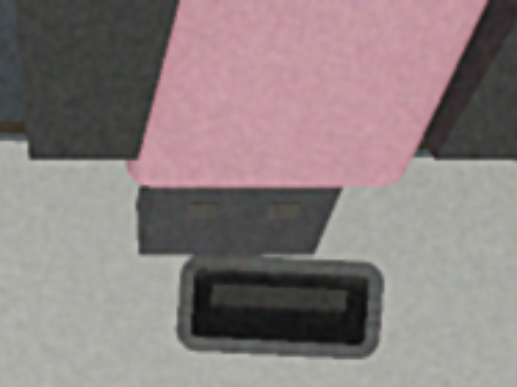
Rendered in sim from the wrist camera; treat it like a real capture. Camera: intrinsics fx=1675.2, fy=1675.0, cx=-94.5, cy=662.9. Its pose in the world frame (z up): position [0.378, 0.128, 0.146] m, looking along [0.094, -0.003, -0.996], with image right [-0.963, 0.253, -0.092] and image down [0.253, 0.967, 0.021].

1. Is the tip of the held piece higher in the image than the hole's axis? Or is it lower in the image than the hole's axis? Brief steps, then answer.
Tip at (224, 229), hole at (279, 306)
Gap along the axis ≈ 7.3 mm
Pushed straight in, it lands at (214, 253)
Its miss has a component of 55.1 px up in the image
Scale that way ≈ 13.89 px/mm
Offset = 55.1 / 13.89 = 4.0 mm
Answer: higher
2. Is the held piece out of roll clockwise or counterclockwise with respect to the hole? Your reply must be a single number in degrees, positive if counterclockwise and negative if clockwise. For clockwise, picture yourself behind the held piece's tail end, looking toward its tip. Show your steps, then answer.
Across its tip, its midline runs from (136, 229) to (312, 229)
Matched to the hole, that would run from (136, 223) to (312, 235)
So it's rolled about 5° counterclockwise
Answer: 5
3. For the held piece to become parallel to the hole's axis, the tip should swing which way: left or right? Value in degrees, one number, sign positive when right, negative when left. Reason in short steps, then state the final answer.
Tip at (224, 229)
20 mm back along its center line: (288, 32)
If it were straight, that would be at (259, 145)
The difference has a component of 31.1 px right
At about 18.0 px/mm, that's 31.1 / 18.0 = 1.7 mm
Its tail end leans asin(1.7 / 20) = 5° that way, so its tip points left
Answer: 5
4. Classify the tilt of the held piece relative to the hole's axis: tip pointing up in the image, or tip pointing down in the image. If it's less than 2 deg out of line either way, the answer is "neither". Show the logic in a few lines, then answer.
Tip at (224, 229)
20 mm back along its center line: (288, 32)
If it were straight, that would be at (259, 145)
The difference has a component of 118.2 px up in the image
At about 17.83 px/mm, that's 118.2 / 17.83 = 6.6 mm
Its tail end leans asin(6.6 / 20) = 19° that way, so its tip points down in the image
Answer: down
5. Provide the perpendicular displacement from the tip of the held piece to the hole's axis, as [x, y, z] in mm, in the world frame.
[-3.5, 5.0, 0.0]
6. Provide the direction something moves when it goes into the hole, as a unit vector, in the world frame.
[0.00, 0.00, -1.00]
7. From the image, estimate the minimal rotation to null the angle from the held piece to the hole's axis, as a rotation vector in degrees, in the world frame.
[-17, 10, 0]
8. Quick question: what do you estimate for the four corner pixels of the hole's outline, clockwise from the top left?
(194, 268), (370, 276), (365, 345), (189, 337)
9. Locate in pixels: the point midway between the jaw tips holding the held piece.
(274, 67)
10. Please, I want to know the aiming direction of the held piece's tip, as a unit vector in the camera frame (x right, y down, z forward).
[0.00, 0.31, 0.95]
